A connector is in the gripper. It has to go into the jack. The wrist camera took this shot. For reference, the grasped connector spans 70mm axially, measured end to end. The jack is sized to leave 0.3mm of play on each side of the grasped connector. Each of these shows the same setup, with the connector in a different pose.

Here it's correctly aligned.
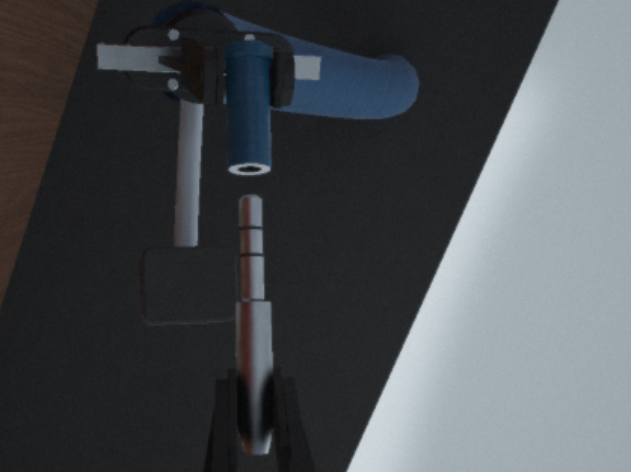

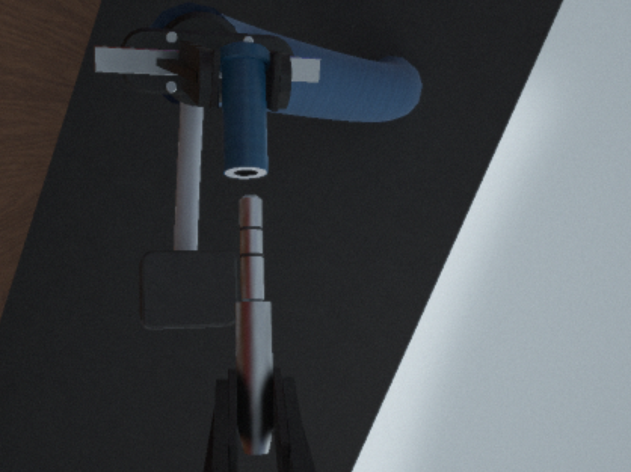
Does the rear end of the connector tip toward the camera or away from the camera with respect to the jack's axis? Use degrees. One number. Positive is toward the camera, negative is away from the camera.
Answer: 0.4
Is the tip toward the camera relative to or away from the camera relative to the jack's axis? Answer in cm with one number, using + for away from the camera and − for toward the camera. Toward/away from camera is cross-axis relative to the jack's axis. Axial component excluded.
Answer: 0.32
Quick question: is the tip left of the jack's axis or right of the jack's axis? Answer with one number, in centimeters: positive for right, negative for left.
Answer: 0.11
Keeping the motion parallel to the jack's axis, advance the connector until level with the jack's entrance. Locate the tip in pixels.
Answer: [249, 175]
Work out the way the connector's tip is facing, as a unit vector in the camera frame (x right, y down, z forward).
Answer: [-0.03, -0.99, 0.15]
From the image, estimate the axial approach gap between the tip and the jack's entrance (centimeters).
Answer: 0.61 cm
